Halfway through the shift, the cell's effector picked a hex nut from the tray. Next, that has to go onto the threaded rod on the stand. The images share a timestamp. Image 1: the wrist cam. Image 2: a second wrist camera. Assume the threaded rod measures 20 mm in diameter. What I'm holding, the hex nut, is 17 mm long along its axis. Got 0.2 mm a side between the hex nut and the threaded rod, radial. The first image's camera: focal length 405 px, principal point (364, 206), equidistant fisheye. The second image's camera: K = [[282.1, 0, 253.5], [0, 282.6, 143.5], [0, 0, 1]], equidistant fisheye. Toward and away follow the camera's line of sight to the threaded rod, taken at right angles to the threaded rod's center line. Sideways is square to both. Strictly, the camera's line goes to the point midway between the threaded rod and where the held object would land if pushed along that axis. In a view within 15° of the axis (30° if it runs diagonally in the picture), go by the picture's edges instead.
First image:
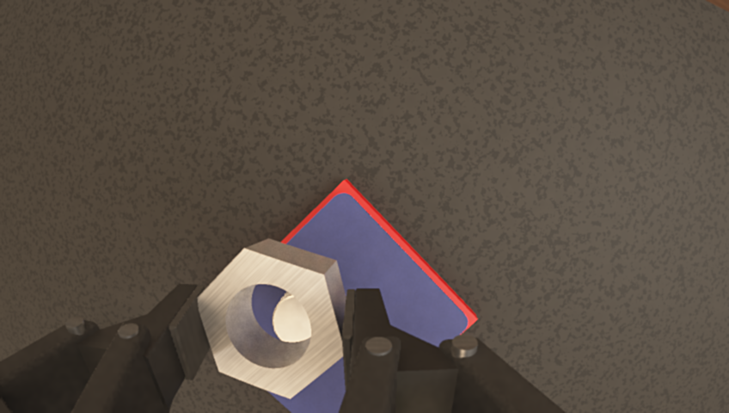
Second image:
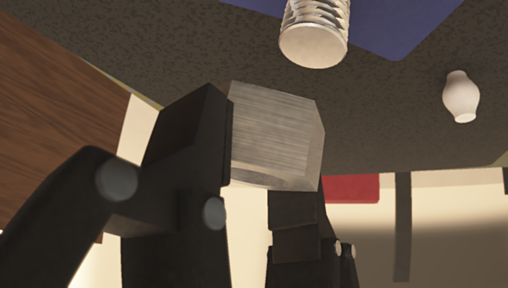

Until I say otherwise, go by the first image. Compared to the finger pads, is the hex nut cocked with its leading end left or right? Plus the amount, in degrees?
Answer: right, 4.0°

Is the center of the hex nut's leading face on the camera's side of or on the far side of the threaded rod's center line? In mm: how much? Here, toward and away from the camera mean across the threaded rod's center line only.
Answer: camera's side, 10 mm

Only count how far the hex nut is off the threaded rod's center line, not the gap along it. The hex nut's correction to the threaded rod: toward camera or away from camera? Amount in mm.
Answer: Away from camera, 10 mm.

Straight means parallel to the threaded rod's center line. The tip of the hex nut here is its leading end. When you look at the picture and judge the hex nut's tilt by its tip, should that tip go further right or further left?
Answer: The tip should go further left.

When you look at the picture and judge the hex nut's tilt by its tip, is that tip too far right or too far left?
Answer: The tip is too far right.

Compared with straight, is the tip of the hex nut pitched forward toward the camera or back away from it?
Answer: The tip is pitched forward toward the camera.

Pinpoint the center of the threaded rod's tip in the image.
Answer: (301, 323)

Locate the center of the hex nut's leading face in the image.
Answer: (287, 306)

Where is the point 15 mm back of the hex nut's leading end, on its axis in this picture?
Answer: (269, 324)

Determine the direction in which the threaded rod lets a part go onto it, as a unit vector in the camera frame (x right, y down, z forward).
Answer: [0.02, -0.05, 1.00]

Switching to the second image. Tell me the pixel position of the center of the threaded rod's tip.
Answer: (312, 48)

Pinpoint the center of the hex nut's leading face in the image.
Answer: (260, 114)

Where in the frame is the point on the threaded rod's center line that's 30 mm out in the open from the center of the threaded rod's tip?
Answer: (293, 149)

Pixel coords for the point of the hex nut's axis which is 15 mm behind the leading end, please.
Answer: (250, 169)

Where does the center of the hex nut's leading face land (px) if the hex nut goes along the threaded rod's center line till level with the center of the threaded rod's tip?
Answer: (275, 56)

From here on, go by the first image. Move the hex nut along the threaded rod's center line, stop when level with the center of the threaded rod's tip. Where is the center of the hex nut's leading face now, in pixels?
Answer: (300, 287)
